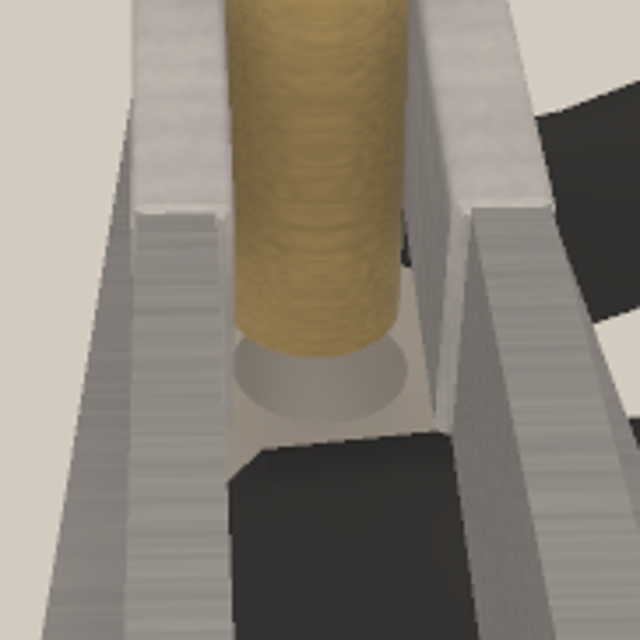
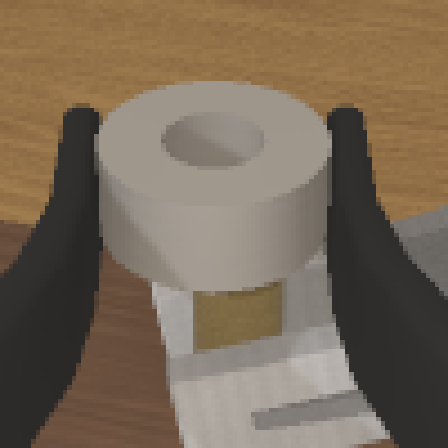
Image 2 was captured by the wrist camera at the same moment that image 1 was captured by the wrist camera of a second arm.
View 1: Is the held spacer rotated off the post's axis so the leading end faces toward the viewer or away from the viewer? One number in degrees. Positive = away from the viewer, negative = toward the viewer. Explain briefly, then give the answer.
Leading end at (319, 365)
10 mm back along its center line: (315, 492)
If it were straight, that would be at (317, 491)
The difference has a component of 1.2 px toward the viewer
At about 11.17 px/mm, that's 1.2 / 11.17 = 0.1 mm
Its rear end leans asin(0.1 / 10) = 1° that way, so its leading end points away from the viewer
Final answer: +1
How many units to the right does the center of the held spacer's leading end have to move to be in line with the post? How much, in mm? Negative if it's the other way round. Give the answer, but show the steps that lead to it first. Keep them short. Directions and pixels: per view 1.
Leading end at (319, 365), post at (312, 301)
Gap along the axis ≈ 7.0 mm
Pushed straight on, it lands at (320, 271)
Its miss has a component of 8.2 px to the right
Scale that way ≈ 17.0 px/mm
Offset = 8.2 / 17.0 = 0.5 mm
Final answer: -0.5
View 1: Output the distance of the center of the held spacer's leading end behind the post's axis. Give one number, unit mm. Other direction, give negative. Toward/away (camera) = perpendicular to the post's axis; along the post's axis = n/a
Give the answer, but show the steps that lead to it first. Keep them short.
View 1: leading end at (319, 365), post at (312, 301)
View 2: leading end at (213, 224), post at (238, 268)
Let g be the gap along the axis, d the offset away from view 1's camera, and s the offset to the right in view 1
s ≈ 0.5 mm
In view 1 it looks 3.8 mm out along the axis: 0.79 g - 0.61 d = 3.8
In view 2 it looks -2.6 mm across the axis (right is positive): -0.97 d + 0.23 s = -2.6
Solving: g = 7.0 mm, d = 2.8 mm
Final answer: +2.8
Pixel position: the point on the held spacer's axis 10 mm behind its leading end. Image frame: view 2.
(213, 147)
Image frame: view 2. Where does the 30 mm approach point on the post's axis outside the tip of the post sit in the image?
(238, 34)
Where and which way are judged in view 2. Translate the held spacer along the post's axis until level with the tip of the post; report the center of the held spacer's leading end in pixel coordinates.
(214, 274)
